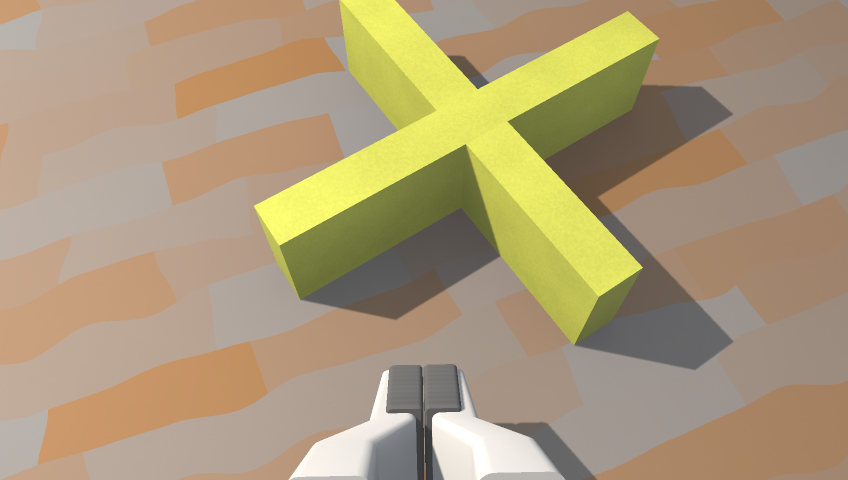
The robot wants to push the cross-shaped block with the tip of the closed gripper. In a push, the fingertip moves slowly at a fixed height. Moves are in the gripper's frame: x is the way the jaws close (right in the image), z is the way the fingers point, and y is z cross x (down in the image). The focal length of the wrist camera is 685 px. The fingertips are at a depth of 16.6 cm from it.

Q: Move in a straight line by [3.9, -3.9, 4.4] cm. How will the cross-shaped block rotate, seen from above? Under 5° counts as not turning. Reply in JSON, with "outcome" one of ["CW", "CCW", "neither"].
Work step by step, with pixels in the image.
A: The push goes from [423, 406] to [555, 200].
In the image, it goes mostly up.
The center of mass is at [468, 151]. Projected to the push's height, it's at [469, 146].
The push's line passes right of the center of mass.
Pushing up, right of the center of mass, turns it counterclockwise.
Answer: {"outcome": "CCW"}

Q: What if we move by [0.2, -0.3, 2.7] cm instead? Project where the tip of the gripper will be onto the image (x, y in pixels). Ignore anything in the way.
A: [430, 342]
